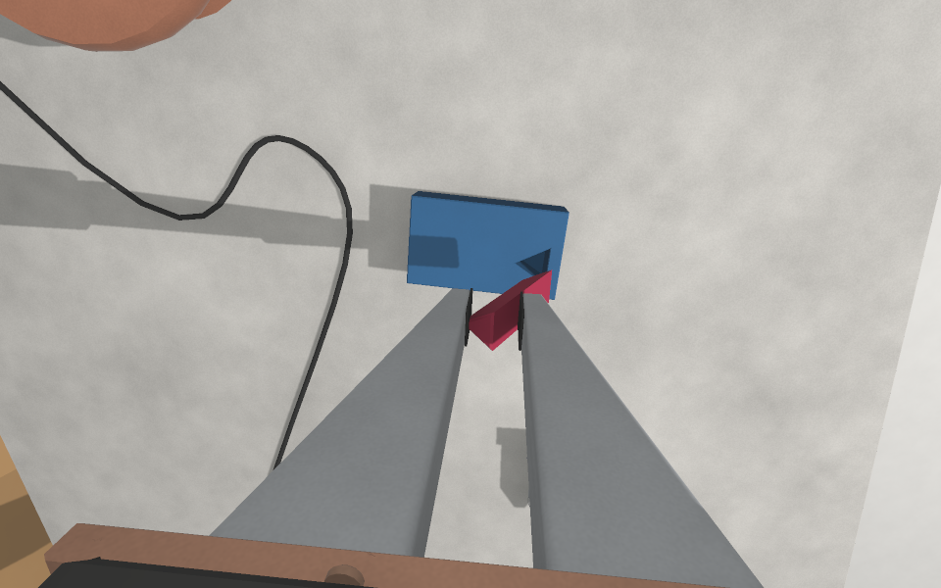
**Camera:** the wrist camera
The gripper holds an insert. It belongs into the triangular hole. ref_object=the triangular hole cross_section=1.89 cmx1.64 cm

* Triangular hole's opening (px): (536, 265)
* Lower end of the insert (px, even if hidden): (541, 283)
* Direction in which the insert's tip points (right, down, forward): [0.53, -0.33, 0.78]
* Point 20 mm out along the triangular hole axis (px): (539, 277)
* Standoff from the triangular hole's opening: 32.5 mm
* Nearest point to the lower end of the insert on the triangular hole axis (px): (541, 285)
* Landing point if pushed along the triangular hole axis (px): (536, 264)
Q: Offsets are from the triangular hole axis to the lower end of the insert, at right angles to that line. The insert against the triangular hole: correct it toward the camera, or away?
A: away
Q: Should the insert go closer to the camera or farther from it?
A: Farther
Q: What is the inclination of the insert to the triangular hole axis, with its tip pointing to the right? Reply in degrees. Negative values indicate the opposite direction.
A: 28
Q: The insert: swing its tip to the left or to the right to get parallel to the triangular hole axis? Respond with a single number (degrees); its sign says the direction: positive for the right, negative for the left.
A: -28
